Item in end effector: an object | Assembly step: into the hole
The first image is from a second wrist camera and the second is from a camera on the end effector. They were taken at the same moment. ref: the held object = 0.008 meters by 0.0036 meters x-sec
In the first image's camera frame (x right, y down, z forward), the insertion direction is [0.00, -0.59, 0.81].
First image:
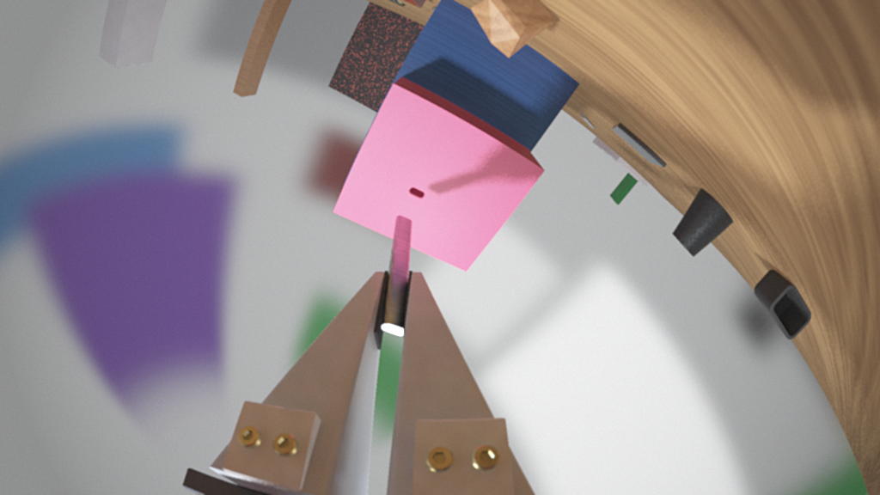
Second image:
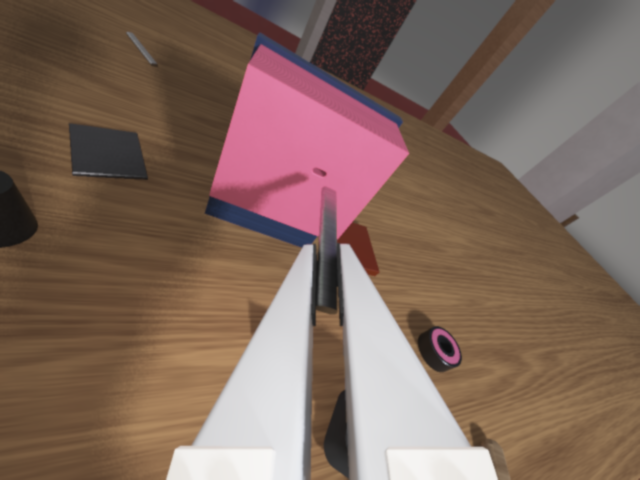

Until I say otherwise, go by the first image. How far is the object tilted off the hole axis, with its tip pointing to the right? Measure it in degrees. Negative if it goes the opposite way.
-1.9

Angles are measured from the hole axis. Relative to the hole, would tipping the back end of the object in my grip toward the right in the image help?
No

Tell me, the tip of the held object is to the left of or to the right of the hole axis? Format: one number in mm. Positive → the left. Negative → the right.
+4.3

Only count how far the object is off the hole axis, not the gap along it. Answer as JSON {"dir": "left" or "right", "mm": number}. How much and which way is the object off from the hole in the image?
{"dir": "left", "mm": 4.3}

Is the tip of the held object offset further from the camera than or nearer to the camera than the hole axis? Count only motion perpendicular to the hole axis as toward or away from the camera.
further

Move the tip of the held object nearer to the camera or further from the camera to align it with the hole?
nearer

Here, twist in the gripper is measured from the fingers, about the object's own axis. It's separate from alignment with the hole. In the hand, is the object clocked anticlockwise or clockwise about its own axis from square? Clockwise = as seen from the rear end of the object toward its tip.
clockwise
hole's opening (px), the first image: (417, 192)
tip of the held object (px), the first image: (404, 220)
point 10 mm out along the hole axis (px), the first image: (415, 201)
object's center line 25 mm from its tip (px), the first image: (400, 253)
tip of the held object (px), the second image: (329, 191)
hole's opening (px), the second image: (319, 172)
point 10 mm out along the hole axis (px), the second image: (319, 183)
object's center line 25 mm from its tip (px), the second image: (328, 226)
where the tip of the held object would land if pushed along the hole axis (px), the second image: (328, 166)
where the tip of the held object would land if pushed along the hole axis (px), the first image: (407, 199)
